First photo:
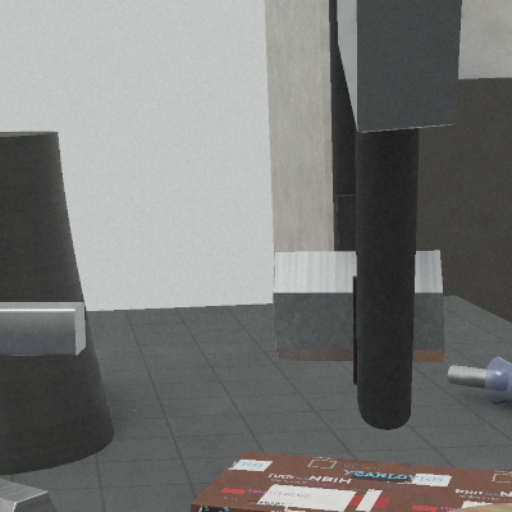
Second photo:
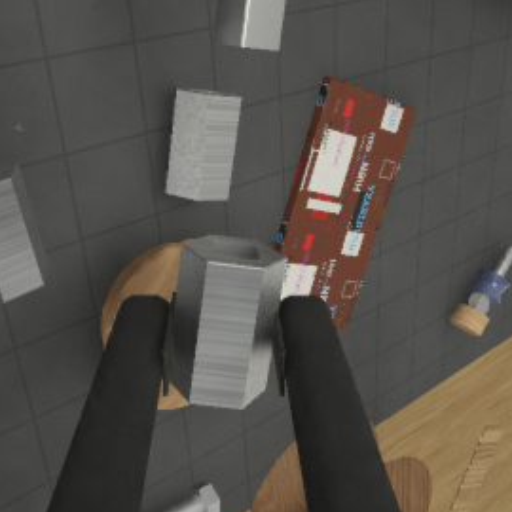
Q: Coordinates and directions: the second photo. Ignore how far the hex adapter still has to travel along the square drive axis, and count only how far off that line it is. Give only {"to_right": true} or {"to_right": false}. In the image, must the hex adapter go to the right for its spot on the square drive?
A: {"to_right": false}
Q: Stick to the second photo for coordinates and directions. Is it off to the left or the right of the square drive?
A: right
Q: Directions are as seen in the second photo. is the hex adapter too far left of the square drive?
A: no
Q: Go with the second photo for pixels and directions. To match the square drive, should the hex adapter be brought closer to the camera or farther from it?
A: Farther
